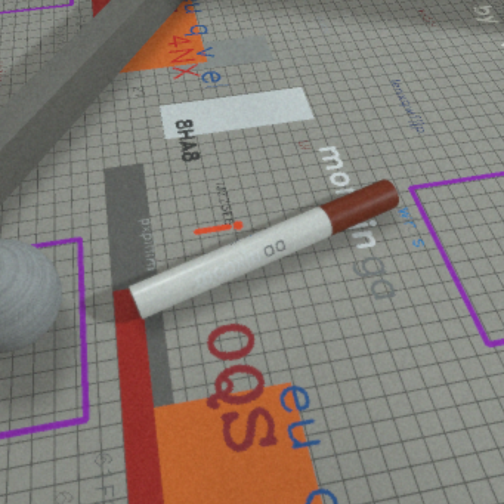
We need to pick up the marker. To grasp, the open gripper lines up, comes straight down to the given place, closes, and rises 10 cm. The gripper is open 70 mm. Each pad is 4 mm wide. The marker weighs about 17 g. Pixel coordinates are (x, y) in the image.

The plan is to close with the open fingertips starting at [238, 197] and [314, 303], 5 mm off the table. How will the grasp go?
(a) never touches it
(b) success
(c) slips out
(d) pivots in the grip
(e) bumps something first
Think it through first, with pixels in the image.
Way in: clear.
The fingers overlap it by 11 mm from their tips.
Width at the pads: 15 mm
Once gripped, the pads press on it head-on.
Weight: about 17 g
Center of mass: [271, 244], 2 mm horizontally from the middle of where it's gripped
The pads can hold that.
Answer: b
